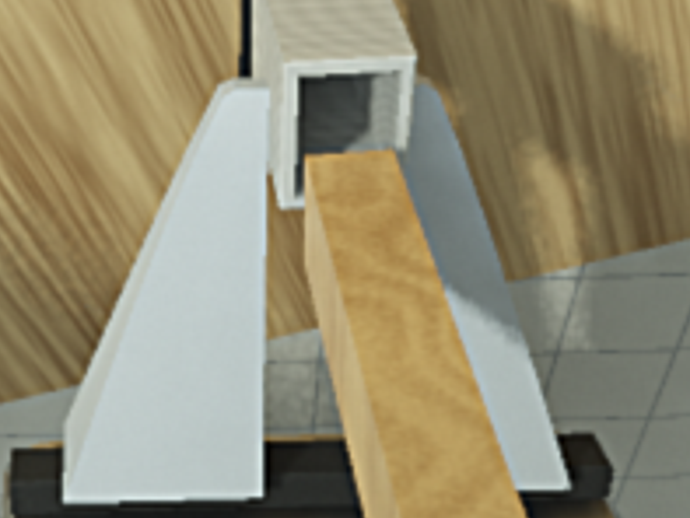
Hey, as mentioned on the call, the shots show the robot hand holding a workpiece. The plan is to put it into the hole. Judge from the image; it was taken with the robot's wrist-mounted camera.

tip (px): (347, 207)
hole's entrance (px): (346, 136)
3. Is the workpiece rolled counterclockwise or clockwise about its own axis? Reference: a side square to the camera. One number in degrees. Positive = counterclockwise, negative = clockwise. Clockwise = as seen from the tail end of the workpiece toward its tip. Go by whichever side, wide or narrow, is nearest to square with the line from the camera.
-14
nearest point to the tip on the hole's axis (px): (359, 178)
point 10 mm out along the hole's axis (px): (360, 181)
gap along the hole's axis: 9.5 mm
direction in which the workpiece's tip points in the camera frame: [-0.03, -0.57, 0.82]
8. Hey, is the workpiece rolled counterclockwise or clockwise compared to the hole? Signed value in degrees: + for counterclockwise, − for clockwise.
2
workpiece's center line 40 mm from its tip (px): (417, 443)
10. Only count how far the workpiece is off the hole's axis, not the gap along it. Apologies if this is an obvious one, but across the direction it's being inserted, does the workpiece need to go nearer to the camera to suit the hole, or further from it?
nearer
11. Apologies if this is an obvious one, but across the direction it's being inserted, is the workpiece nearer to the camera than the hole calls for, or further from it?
further
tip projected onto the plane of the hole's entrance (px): (334, 164)
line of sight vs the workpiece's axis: 35°
